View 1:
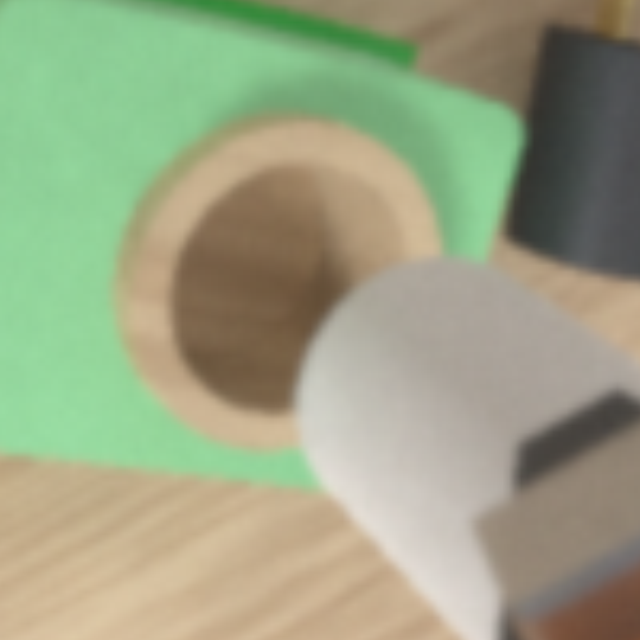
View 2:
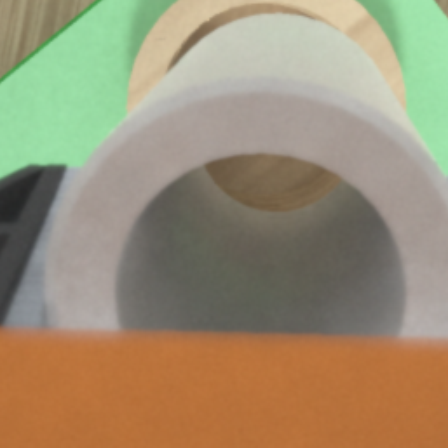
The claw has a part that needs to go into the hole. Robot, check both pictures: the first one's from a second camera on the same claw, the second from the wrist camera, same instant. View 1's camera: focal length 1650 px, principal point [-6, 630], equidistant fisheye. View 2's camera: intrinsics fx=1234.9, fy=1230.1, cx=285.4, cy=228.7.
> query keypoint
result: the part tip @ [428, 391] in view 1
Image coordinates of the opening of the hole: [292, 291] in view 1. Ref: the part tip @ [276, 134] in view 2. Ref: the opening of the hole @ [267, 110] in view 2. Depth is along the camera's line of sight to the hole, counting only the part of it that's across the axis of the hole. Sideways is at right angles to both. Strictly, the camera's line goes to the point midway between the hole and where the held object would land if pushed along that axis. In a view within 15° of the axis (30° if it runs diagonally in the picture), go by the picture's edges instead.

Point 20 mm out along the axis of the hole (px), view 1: [373, 347]
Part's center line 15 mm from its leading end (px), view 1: [496, 448]
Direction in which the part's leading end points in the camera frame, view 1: [-0.20, -0.48, 0.86]
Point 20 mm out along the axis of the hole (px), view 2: [272, 122]
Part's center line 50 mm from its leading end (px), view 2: [267, 231]
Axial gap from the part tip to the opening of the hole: 32 mm
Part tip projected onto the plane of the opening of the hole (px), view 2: [267, 113]
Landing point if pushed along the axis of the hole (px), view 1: [290, 293]
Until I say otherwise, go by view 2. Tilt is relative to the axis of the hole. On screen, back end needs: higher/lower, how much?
Higher, 3.5°
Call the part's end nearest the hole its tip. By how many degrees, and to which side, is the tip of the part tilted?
3.2° to the right
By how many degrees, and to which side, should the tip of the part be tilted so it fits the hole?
3.2° to the left
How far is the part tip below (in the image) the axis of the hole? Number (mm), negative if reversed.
0
